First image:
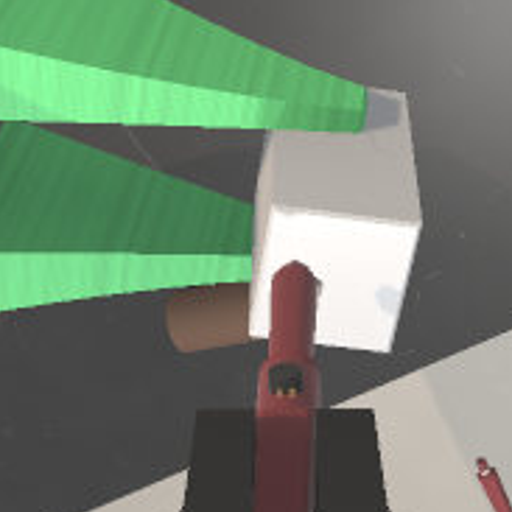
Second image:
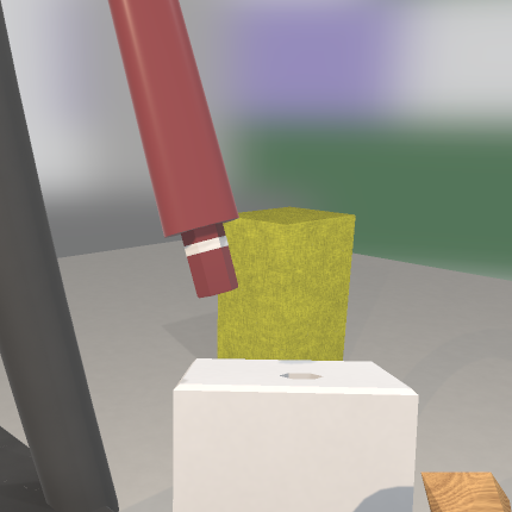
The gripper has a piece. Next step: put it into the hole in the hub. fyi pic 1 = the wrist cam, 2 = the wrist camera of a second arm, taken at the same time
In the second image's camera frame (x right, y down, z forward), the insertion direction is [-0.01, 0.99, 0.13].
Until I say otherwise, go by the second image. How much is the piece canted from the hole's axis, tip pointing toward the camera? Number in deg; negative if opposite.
-4
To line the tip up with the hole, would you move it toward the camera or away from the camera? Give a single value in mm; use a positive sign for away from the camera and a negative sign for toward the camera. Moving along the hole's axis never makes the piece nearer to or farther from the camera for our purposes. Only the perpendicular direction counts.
3.0
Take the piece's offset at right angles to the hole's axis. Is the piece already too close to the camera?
Yes
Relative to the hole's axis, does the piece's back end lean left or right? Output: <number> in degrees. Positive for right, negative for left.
-15
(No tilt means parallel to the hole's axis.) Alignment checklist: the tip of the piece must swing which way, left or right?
left
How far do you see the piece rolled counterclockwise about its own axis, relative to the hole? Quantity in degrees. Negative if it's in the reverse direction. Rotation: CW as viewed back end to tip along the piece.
12
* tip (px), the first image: (295, 274)
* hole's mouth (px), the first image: (307, 287)
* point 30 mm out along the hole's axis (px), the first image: (309, 456)
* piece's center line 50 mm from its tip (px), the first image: (283, 496)
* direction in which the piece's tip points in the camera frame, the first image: [0.03, -0.32, 0.95]
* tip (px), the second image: (218, 292)
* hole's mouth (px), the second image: (301, 376)
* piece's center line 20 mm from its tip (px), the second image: (160, 69)
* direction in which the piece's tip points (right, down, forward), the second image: [0.25, 0.95, 0.16]
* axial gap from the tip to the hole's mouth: 8.1 mm
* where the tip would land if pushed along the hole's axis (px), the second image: (217, 379)
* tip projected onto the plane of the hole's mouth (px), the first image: (295, 234)
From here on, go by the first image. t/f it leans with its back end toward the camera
true
